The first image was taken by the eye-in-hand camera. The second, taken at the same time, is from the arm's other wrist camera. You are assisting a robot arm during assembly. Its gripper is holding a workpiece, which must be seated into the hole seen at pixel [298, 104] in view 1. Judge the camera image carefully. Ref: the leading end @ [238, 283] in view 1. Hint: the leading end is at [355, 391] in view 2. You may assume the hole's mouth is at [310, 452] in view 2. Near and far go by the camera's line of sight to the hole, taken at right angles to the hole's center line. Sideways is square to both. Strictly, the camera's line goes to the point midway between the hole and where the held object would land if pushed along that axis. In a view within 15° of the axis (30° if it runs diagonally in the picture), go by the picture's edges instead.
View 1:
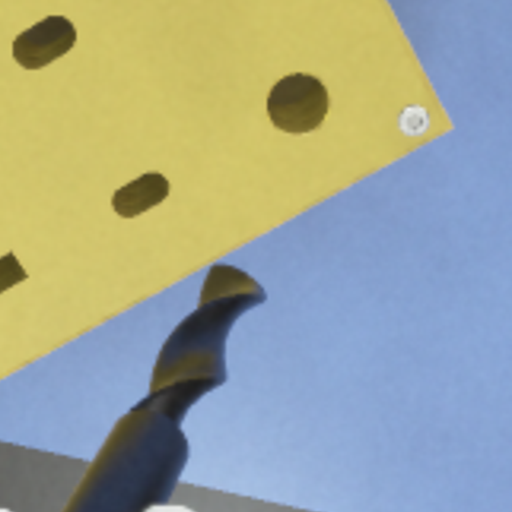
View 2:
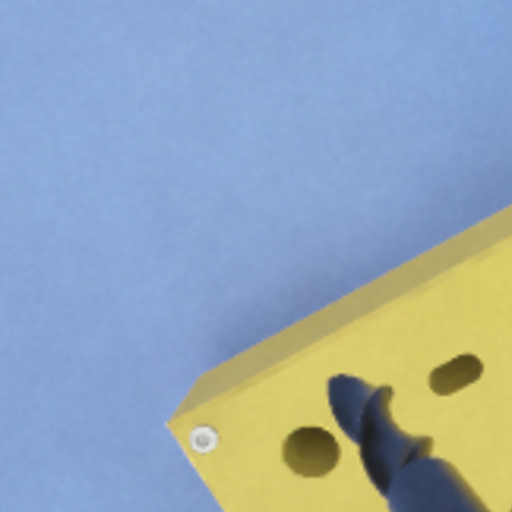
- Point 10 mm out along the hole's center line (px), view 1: [305, 118]
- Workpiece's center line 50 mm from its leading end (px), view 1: [146, 451]
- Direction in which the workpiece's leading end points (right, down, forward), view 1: [0.31, -0.43, 0.85]
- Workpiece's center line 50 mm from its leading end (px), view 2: [429, 499]
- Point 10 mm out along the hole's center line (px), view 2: [302, 475]
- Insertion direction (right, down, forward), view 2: [-0.02, -0.19, 0.98]
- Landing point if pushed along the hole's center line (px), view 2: [372, 340]
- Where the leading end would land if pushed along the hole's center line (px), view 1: [227, 229]
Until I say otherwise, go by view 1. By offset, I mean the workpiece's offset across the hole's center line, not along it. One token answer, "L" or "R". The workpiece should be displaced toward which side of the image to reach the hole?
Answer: R
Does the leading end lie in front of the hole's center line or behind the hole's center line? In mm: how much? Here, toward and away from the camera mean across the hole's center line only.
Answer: Behind, 17.4 mm
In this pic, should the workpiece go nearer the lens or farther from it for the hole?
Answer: Nearer
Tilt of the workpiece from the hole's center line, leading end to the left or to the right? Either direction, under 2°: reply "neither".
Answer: Right
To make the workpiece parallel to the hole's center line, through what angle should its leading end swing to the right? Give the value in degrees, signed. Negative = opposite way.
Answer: -18.1
